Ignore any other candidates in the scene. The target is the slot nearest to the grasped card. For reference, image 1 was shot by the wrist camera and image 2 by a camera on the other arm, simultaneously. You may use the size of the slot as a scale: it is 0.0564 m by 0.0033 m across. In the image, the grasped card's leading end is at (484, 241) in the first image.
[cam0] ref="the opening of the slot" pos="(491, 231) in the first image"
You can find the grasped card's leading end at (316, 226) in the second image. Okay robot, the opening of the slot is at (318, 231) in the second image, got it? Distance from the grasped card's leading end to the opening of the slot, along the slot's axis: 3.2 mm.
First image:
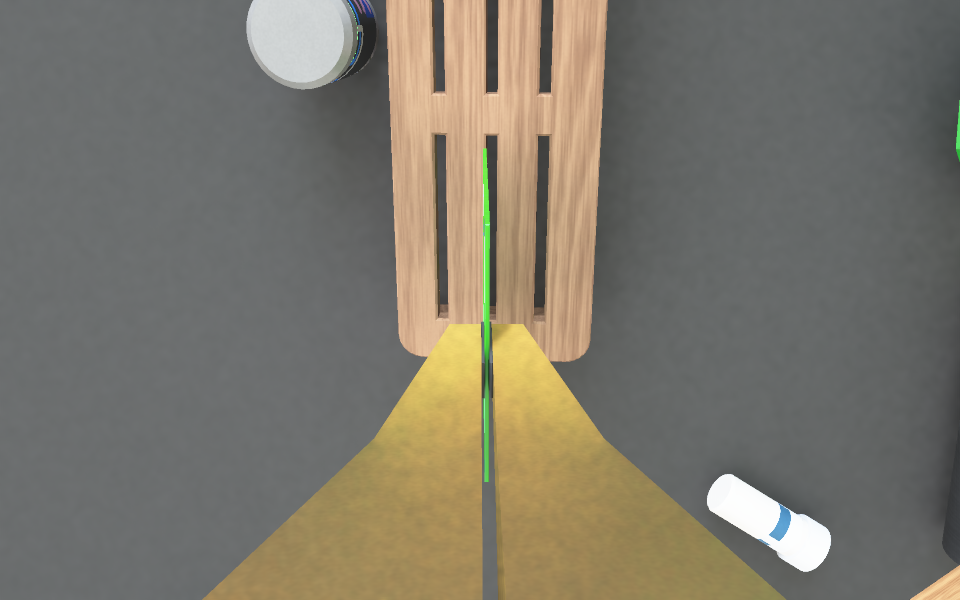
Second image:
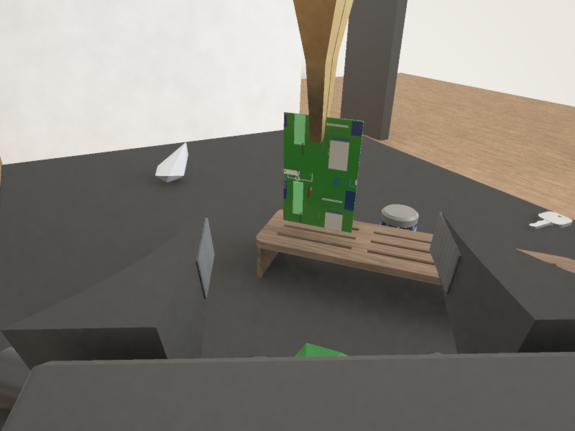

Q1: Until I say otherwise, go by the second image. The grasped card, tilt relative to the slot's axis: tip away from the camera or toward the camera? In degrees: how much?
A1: 5° away
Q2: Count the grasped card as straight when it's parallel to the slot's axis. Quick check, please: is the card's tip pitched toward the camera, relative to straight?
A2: No
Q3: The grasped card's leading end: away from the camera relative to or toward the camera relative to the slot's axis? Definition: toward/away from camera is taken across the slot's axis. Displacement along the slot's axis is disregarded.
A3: Away
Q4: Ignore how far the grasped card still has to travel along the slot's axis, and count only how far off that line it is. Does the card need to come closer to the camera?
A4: Yes.
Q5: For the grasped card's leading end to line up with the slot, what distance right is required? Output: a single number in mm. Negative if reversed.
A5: 1.5
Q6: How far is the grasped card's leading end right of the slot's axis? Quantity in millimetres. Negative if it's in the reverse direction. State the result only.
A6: -1.5
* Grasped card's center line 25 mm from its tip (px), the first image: (485, 266)
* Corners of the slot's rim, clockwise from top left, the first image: (485, 135), (497, 135), (495, 320), (485, 320)
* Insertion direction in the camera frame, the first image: [0.09, -0.34, 0.93]
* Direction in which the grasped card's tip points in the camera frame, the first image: [0.00, -0.34, 0.94]
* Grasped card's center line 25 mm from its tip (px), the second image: (318, 197)
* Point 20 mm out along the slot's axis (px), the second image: (320, 207)
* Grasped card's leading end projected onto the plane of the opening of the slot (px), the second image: (316, 229)
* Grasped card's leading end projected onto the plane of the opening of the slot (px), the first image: (485, 238)
